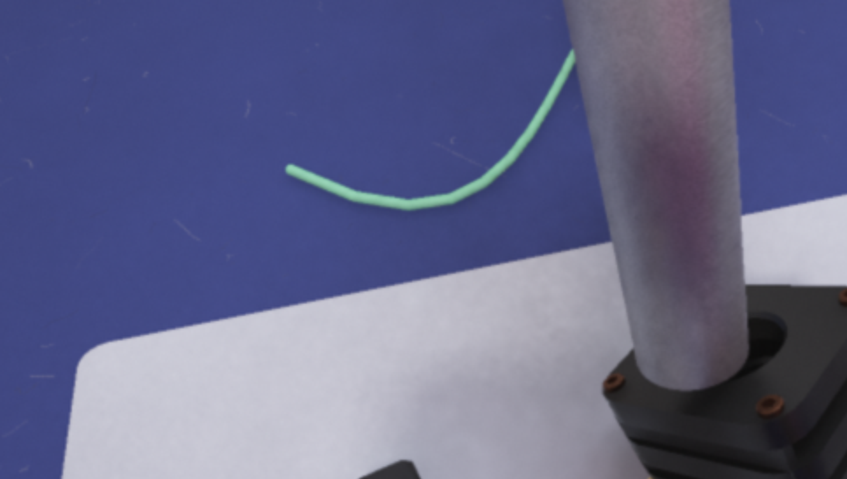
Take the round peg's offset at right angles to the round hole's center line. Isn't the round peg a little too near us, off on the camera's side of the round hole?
Yes
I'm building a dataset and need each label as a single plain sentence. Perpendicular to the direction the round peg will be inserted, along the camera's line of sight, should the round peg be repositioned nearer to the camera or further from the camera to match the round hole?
It should be repositioned further from the camera.
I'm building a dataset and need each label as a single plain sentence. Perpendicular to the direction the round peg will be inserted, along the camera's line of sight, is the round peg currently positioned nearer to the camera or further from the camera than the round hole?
It is positioned nearer to the camera.
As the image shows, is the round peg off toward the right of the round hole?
No
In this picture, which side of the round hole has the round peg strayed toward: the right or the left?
It has strayed toward the left.
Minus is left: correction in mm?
9 mm
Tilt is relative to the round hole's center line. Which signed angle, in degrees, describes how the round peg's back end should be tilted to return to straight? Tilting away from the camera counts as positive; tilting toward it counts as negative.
+11.1°
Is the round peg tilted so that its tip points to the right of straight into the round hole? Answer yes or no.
no
